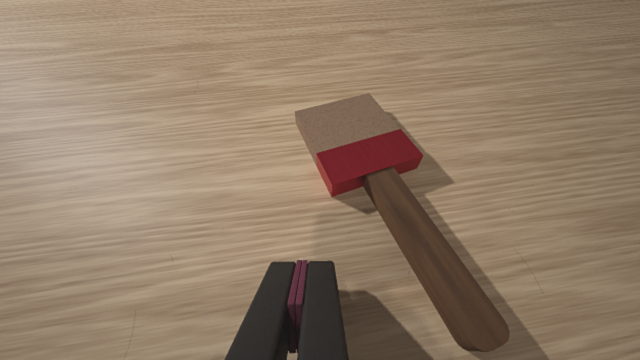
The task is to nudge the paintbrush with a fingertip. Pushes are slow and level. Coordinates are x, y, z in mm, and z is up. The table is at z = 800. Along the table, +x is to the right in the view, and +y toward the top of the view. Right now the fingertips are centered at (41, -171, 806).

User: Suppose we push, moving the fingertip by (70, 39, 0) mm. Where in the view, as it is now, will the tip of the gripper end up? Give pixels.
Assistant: (429, 204)

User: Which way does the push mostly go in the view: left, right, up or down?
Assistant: right

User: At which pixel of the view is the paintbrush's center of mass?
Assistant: (371, 166)

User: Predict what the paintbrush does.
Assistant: It slides, and turns counterclockwise by about 30° (seen from above).
